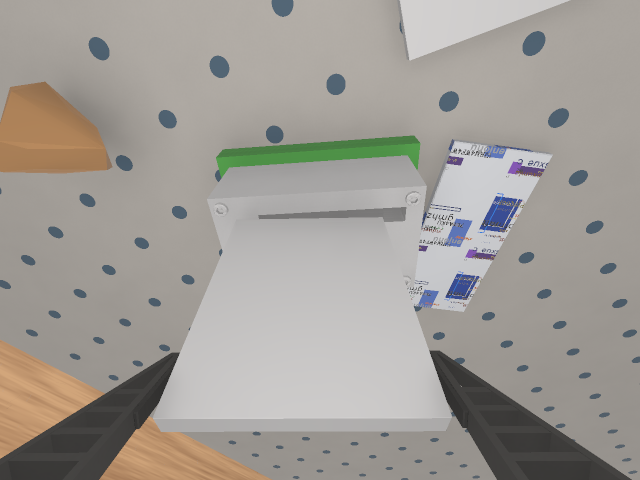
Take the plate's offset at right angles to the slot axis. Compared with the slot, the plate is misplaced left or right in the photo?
Left
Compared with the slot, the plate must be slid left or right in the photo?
Right
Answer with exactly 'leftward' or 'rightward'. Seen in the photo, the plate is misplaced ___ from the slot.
leftward
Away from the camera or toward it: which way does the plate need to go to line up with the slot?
toward
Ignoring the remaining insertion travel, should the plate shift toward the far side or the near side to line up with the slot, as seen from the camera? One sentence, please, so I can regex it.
It should shift toward the near side.
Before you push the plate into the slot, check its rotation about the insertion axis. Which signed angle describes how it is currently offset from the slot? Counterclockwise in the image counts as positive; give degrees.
-3°
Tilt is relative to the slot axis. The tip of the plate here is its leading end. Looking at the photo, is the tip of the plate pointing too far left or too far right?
It's pointing too far left.
